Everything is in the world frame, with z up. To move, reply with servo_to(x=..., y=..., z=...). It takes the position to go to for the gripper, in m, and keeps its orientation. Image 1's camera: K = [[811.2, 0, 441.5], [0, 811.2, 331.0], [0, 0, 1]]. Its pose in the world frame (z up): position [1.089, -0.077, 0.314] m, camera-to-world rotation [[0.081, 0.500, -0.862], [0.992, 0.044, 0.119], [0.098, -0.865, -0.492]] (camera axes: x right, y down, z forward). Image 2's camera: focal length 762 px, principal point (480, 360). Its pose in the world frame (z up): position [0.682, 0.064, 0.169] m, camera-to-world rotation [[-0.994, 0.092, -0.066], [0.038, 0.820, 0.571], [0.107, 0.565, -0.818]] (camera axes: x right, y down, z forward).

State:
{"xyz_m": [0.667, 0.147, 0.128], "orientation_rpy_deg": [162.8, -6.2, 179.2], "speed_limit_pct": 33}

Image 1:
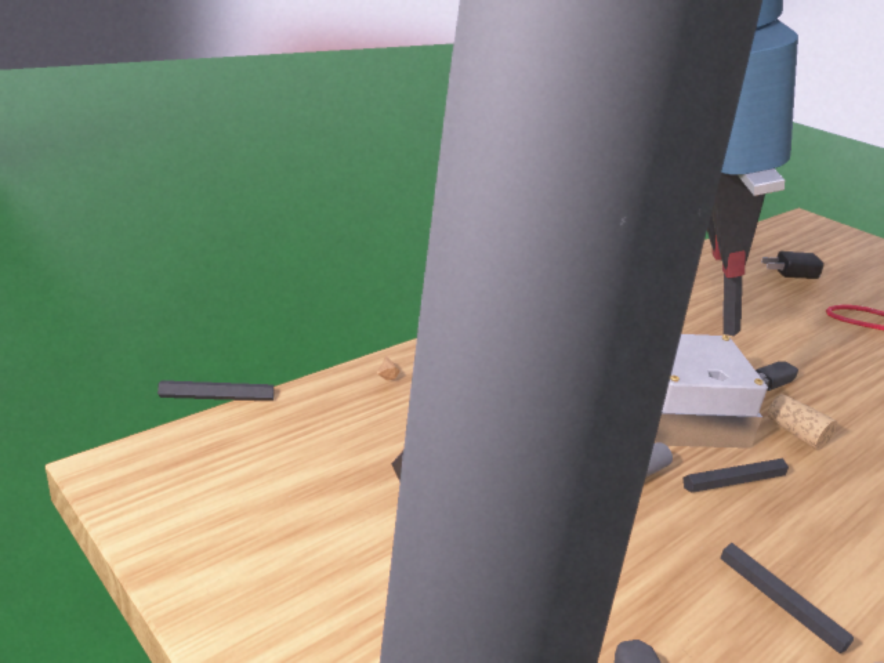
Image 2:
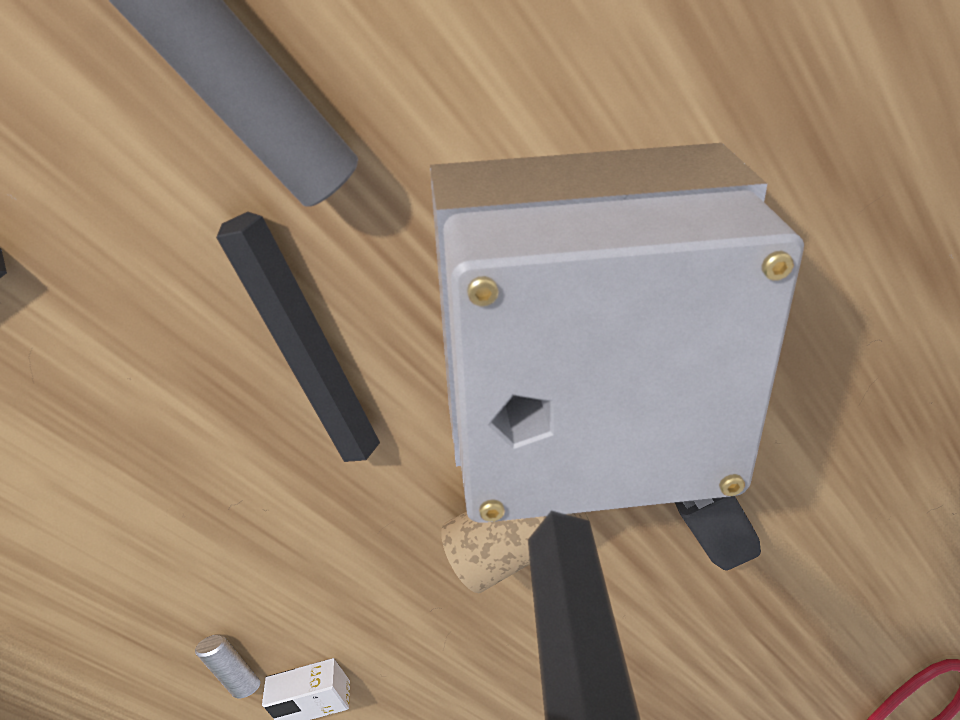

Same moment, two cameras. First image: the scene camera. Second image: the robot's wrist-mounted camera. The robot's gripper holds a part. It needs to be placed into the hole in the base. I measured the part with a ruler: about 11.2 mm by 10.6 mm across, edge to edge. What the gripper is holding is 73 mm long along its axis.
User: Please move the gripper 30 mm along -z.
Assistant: servo_to(x=0.667, y=0.147, z=0.098)
